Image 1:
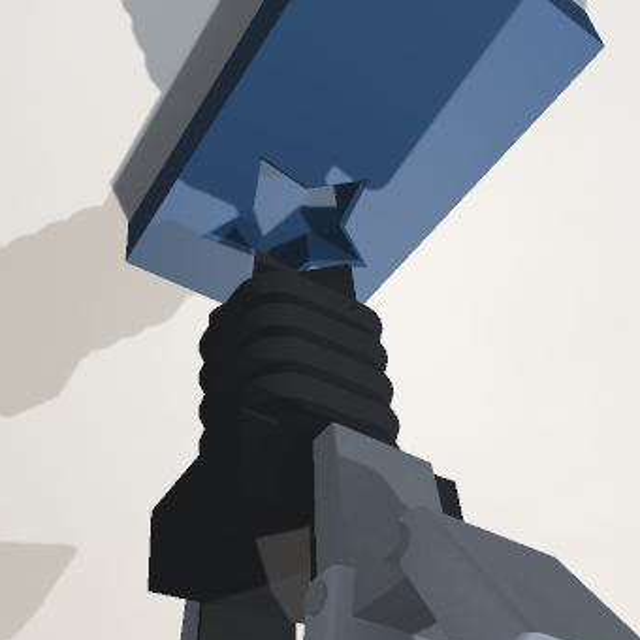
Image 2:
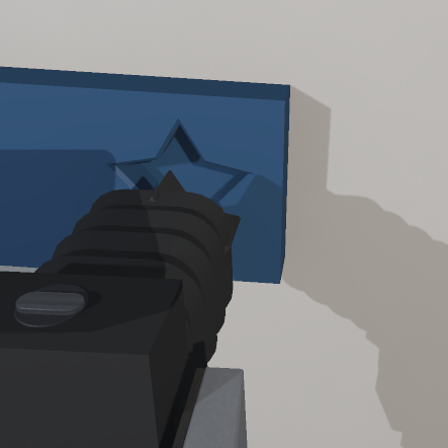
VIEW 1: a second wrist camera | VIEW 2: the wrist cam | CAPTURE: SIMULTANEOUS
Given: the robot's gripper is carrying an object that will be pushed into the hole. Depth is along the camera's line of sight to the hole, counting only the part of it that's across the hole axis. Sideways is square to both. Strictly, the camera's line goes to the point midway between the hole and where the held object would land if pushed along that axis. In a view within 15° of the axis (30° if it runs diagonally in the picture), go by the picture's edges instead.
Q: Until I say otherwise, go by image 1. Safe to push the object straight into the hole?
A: Not yet. Shift the object 2.7 mm right and 2.8 mm towards the camera. Then slide it straight in.
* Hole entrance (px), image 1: (293, 230)
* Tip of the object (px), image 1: (287, 303)
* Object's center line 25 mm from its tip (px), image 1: (295, 395)
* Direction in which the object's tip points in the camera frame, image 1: [-0.09, -0.80, 0.60]
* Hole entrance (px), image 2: (181, 190)
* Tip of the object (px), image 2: (175, 231)
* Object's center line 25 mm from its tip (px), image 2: (140, 298)
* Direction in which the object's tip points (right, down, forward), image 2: [0.03, -0.39, 0.92]
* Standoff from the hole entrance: 19.4 mm
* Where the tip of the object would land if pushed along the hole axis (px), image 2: (196, 193)
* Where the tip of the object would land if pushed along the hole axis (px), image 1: (282, 241)
